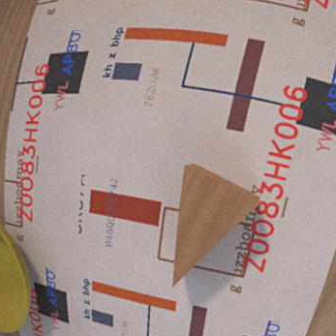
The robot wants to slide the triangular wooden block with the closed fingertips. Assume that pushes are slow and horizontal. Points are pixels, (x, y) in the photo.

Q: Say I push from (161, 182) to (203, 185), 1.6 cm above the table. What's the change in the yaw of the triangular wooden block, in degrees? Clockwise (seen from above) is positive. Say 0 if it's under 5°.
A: 24
